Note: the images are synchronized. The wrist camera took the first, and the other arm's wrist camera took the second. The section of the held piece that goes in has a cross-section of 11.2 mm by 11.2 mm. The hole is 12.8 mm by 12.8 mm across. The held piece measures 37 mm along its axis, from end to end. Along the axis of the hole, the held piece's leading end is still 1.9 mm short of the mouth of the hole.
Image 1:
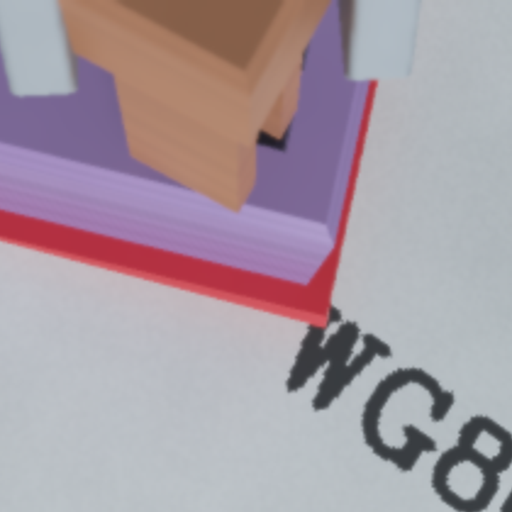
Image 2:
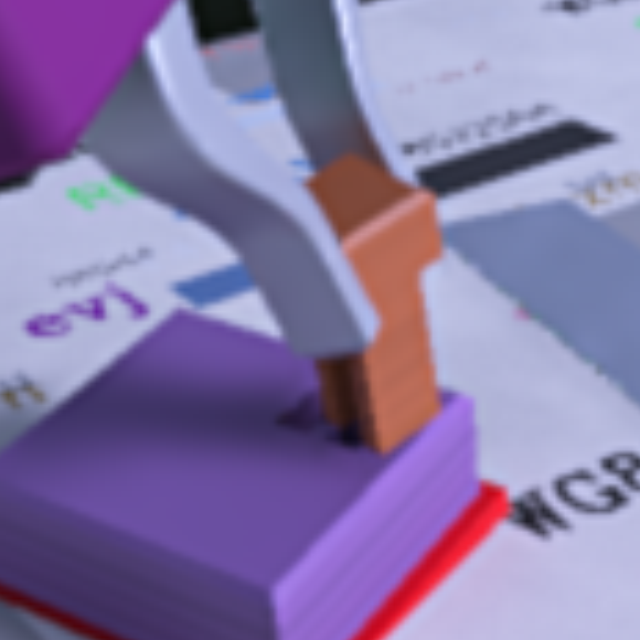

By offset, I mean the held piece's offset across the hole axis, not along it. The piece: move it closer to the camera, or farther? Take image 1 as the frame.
Farther
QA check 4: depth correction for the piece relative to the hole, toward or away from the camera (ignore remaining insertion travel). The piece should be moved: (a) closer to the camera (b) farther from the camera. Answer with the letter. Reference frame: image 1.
b
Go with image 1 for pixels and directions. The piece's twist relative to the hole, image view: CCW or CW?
CW
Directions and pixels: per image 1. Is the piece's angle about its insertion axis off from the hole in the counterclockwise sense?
No.
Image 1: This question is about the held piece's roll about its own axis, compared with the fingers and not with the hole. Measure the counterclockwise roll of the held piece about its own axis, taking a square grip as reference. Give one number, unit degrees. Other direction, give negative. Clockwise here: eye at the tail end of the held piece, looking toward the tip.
-32
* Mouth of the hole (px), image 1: [232, 66]
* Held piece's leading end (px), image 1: [213, 132]
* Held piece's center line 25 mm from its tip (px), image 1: [208, 12]
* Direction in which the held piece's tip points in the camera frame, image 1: [0.00, 0.06, 1.00]
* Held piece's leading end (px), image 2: [382, 416]
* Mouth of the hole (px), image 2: [340, 411]
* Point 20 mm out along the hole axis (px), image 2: [329, 287]
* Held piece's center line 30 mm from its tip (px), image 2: [352, 237]
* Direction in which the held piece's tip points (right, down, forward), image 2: [0.20, 0.86, 0.47]
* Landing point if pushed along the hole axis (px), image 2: [383, 427]
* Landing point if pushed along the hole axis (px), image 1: [211, 139]
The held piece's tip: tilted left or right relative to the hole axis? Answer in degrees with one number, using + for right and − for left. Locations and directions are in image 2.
4
